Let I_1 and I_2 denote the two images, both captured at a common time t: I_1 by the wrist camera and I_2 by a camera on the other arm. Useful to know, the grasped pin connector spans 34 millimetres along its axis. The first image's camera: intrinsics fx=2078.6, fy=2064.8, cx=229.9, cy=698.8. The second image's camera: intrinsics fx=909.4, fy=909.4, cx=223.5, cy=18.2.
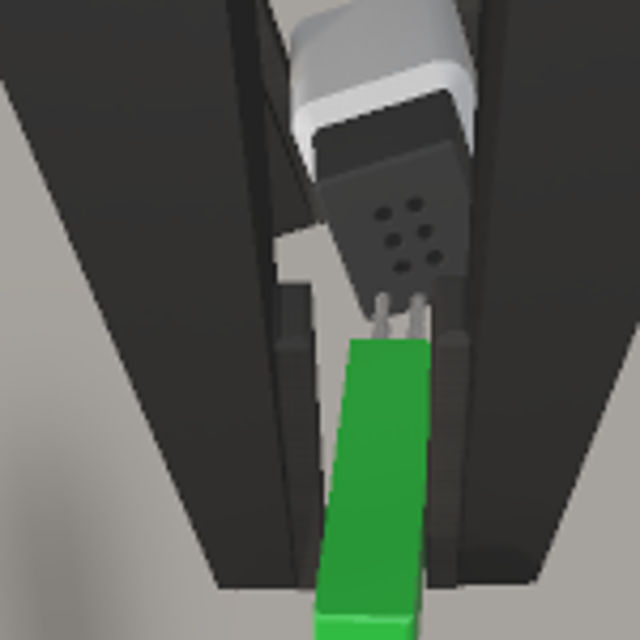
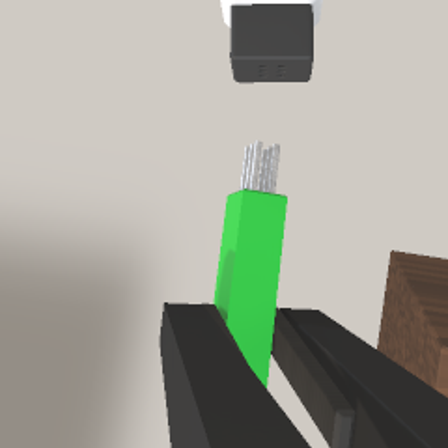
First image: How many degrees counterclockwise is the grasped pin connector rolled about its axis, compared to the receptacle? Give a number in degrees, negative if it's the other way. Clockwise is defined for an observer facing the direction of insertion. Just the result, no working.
-16.7
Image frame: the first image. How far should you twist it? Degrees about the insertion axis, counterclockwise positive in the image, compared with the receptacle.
+16.7
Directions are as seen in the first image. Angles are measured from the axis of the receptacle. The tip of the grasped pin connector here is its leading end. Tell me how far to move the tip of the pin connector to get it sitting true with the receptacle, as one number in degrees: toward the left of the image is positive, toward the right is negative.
6.8°
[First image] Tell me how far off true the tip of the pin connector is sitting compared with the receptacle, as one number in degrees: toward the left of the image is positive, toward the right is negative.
-6.8°
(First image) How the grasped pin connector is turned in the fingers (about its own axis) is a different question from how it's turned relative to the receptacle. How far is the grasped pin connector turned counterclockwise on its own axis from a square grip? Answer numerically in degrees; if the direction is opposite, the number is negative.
-0.1
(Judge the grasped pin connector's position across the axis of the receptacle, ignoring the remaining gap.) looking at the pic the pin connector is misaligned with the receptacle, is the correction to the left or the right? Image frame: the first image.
to the right
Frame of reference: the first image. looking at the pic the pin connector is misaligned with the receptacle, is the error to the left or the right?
to the left
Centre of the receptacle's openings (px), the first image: [409, 237]
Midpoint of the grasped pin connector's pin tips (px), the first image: [400, 326]
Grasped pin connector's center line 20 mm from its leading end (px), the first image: [380, 512]
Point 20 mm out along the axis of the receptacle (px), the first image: [425, 400]
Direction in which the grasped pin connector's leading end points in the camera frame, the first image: [0.12, -0.74, 0.66]
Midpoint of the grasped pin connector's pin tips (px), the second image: [262, 145]
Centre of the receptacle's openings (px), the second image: [272, 71]
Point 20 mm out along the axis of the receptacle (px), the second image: [272, 217]
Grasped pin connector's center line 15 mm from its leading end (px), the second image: [249, 257]
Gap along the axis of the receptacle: 0.0104 m
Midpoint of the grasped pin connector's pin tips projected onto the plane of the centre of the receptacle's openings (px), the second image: [262, 72]
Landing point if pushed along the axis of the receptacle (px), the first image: [394, 245]
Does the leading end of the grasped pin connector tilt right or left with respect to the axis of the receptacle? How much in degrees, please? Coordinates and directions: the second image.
6.8 degrees right
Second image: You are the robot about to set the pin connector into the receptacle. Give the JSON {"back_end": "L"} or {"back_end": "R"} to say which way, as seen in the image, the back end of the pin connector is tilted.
{"back_end": "L"}
